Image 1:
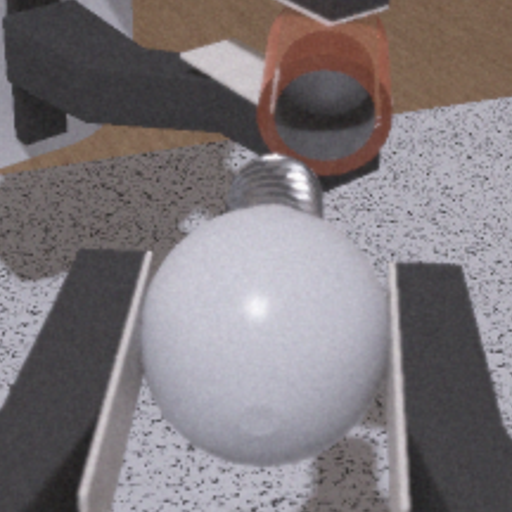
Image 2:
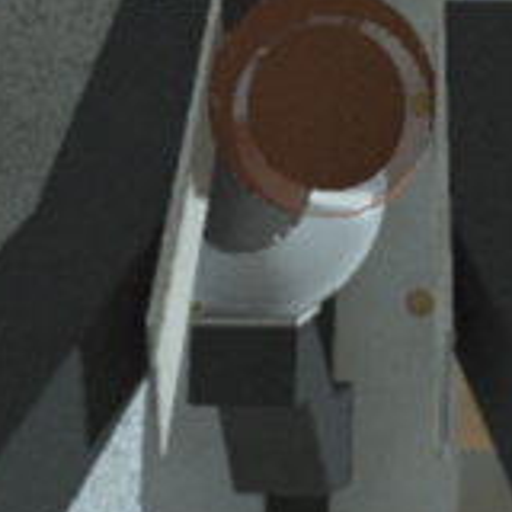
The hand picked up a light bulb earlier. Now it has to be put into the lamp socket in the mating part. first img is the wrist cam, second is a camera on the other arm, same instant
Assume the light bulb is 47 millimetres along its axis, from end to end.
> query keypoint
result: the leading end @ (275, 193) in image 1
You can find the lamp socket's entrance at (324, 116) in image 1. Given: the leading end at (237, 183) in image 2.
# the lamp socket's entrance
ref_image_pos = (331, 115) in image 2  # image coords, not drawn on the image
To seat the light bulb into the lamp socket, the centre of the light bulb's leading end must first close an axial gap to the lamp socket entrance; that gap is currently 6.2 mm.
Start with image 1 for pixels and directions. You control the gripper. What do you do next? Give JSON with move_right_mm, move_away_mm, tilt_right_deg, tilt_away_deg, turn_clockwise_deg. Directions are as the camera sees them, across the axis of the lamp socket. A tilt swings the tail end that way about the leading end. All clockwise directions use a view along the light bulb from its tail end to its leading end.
{"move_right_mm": 6.2, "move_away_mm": -9.9, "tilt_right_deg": -1, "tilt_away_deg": 0, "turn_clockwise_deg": 0}
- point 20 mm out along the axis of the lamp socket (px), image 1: (321, 188)
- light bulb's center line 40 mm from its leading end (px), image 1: (262, 380)
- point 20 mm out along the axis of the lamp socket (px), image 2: (337, 126)
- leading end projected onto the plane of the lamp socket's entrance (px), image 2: (231, 182)
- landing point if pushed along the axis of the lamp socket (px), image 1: (278, 171)
